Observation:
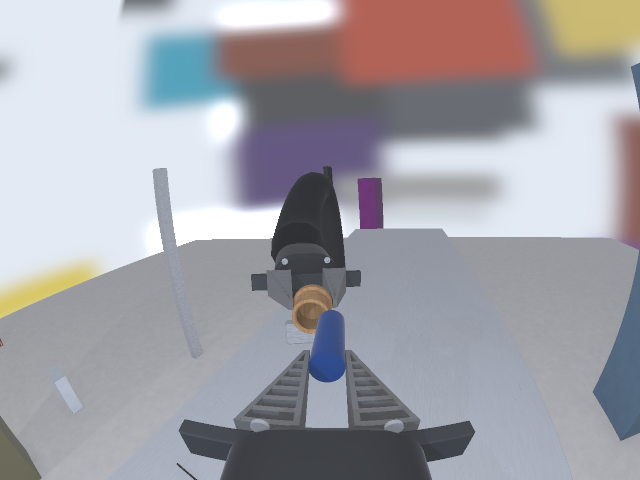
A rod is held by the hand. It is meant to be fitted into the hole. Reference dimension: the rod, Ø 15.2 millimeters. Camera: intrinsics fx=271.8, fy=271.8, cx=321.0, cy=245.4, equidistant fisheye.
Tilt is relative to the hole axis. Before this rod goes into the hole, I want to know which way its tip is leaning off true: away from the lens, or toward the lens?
Away from the lens
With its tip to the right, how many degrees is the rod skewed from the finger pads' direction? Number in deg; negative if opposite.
3
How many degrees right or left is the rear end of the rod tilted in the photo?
3° left.
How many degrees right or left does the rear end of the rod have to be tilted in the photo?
3° right.
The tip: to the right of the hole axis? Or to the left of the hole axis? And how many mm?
right, 11.8 mm
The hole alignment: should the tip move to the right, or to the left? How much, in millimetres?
left, 11.8 mm
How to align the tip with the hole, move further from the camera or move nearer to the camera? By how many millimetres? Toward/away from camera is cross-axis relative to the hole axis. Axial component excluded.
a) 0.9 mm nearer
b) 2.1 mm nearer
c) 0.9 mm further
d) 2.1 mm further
b
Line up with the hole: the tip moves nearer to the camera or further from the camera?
nearer
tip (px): x=331, y=322
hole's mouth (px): x=310, y=317
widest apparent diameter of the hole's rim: 30 px
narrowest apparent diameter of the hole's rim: 26 px
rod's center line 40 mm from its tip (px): x=327, y=357
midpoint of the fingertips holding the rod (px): x=327, y=355
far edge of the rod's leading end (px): x=330, y=333
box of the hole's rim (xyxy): [296, 303, 325, 330]
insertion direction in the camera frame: [0.02, -0.17, 0.98]
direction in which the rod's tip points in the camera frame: [0.07, -0.13, 0.99]
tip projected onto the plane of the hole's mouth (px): x=331, y=321
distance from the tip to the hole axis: 12.0 mm
